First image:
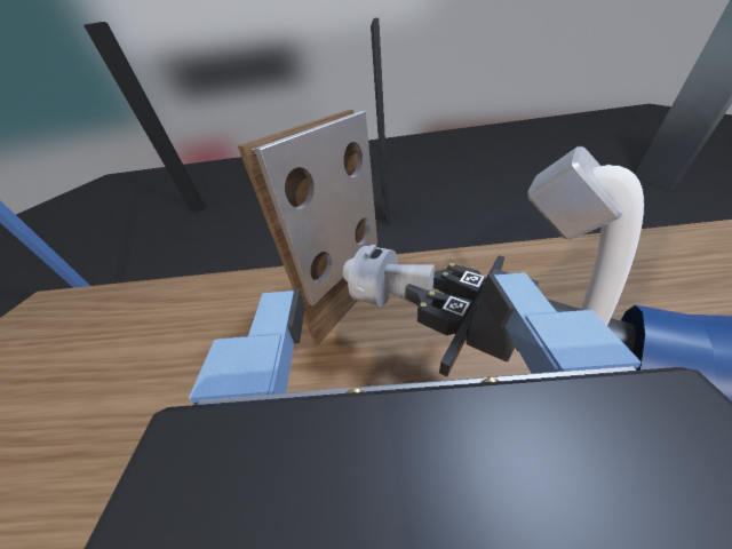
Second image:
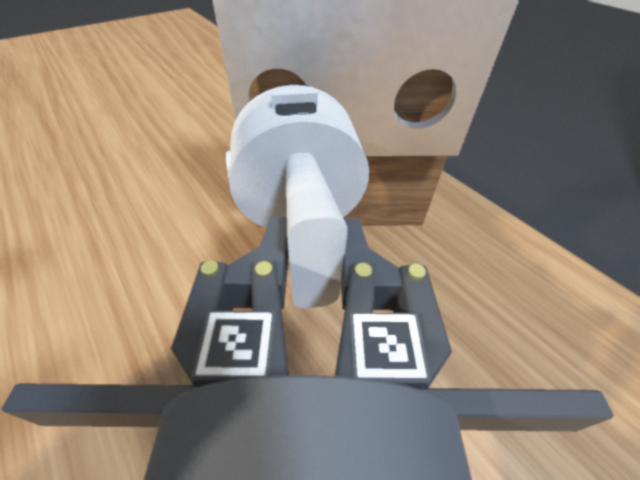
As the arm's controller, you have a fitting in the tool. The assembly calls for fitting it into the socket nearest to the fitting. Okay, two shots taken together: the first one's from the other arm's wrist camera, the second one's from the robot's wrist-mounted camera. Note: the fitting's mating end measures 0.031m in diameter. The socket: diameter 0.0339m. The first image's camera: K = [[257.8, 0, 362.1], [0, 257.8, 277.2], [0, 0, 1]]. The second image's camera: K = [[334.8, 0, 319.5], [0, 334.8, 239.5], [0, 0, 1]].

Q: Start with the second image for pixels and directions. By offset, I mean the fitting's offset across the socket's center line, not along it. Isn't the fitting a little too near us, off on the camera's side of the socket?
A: Yes
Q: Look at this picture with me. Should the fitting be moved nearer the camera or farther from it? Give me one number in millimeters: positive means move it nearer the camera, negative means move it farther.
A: -2.9 mm
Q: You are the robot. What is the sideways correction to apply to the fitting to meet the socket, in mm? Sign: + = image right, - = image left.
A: -6.1 mm
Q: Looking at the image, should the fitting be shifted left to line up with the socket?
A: Yes
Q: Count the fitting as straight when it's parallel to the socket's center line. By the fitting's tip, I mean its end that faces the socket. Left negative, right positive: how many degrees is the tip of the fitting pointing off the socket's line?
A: -7°
